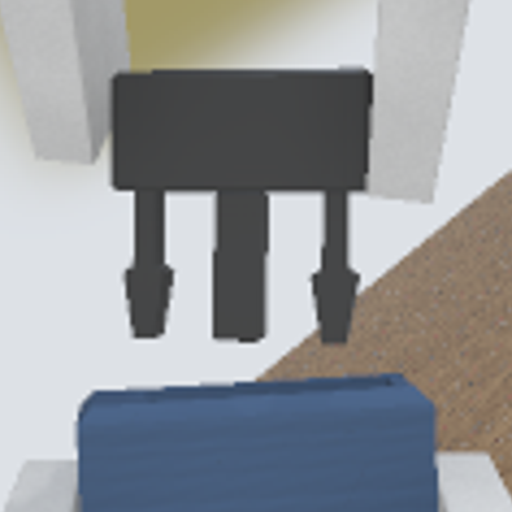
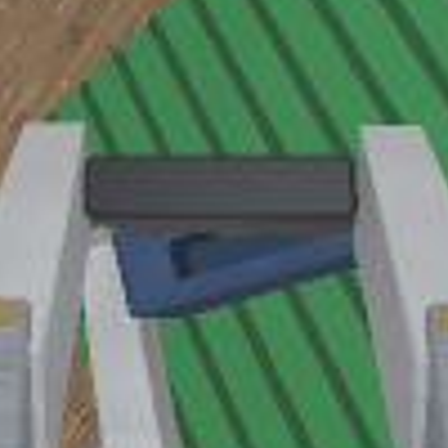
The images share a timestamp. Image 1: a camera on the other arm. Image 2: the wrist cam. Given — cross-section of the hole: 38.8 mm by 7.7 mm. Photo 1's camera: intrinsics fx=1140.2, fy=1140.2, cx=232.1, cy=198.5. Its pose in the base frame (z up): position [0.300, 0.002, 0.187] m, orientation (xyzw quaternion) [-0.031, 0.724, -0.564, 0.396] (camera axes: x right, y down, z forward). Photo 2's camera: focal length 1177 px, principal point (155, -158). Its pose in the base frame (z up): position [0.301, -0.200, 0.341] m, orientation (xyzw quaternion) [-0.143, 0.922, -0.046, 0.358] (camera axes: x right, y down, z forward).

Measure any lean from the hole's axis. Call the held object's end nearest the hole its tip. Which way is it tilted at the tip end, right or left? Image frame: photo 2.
left
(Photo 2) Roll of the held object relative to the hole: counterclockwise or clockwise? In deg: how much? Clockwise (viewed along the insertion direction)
Clockwise, 16°
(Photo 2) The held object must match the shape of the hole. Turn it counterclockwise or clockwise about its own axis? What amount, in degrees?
Counterclockwise, 16°
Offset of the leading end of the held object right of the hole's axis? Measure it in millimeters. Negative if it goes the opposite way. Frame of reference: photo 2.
-4.6
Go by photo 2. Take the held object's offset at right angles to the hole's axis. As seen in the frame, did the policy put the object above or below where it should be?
Above
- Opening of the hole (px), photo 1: (269, 388)
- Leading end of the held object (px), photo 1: (240, 339)
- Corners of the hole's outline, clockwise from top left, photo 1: (145, 390), (384, 376), (395, 385), (146, 401)
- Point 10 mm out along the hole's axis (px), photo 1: (266, 325)
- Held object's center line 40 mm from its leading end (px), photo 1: (242, 89)
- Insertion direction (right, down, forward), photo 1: [0.04, 1.00, 0.04]
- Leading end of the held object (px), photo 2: (239, 219)
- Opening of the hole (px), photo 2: (269, 232)
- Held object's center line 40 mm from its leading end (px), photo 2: (218, 188)
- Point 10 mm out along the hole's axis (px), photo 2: (263, 229)
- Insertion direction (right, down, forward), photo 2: [0.19, 0.36, 0.91]
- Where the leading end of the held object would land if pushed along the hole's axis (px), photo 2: (244, 222)
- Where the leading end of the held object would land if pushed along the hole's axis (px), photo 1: (242, 386)
